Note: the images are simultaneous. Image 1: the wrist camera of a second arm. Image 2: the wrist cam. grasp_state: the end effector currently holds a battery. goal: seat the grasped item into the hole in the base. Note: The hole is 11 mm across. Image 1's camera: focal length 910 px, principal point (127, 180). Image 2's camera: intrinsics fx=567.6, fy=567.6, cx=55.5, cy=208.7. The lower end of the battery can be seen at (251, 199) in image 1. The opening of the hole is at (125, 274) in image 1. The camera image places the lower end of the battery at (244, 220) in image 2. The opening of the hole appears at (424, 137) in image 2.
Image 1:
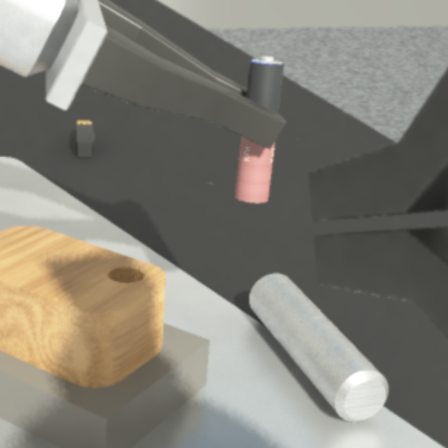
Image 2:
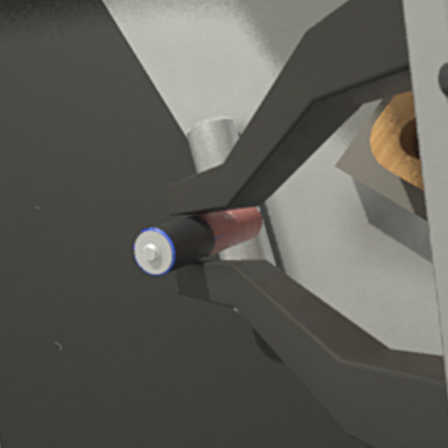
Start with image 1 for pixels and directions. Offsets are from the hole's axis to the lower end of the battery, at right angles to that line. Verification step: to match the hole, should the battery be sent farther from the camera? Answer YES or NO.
NO
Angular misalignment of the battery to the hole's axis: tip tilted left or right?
left
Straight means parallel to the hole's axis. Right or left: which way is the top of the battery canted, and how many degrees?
Right, 2 degrees
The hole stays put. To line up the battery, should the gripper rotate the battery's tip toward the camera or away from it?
Rotate the tip 8° away from the camera.
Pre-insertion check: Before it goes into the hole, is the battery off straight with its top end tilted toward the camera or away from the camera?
Its top end is tilted 8° away from the camera.
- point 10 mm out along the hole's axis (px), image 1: (127, 244)
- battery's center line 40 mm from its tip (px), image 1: (265, 74)
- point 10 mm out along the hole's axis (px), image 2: (417, 133)
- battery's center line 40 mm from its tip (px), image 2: (162, 248)
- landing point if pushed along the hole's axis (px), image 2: (268, 219)
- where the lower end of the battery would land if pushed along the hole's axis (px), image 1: (246, 250)
